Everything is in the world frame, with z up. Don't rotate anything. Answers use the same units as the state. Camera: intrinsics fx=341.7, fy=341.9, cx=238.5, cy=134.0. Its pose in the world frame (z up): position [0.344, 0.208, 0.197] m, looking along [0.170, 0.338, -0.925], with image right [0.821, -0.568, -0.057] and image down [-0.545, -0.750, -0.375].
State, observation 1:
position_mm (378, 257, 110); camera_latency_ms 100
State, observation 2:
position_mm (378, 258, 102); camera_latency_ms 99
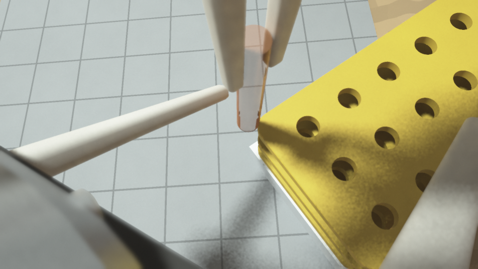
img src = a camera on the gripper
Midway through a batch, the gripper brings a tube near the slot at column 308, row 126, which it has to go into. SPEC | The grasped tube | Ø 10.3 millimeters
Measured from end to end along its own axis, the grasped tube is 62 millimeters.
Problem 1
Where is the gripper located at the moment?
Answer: (378, 258, 102)
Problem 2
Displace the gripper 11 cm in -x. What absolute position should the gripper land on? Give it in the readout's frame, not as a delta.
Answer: (268, 258, 102)
